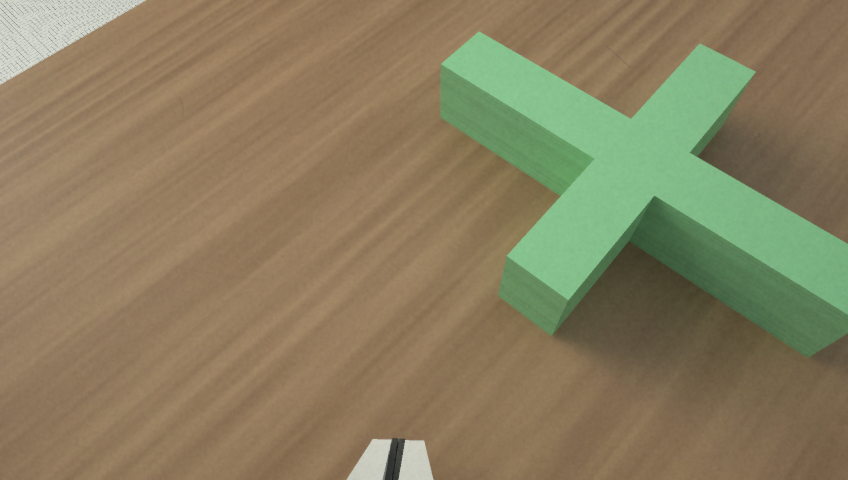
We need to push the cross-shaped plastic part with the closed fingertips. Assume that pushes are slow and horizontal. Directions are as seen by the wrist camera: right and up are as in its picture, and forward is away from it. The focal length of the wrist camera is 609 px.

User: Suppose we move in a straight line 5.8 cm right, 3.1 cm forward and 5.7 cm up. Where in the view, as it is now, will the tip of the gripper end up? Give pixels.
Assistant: [594, 228]

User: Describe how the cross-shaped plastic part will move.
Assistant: It slides along with almost no turn.

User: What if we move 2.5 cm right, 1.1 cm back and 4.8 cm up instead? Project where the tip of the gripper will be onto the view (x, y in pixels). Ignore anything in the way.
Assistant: [505, 262]

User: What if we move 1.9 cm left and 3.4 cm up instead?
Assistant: [321, 319]

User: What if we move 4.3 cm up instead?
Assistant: [398, 280]

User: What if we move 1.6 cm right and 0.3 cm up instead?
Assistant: [463, 440]

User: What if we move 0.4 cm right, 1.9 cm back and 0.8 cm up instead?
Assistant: [411, 448]
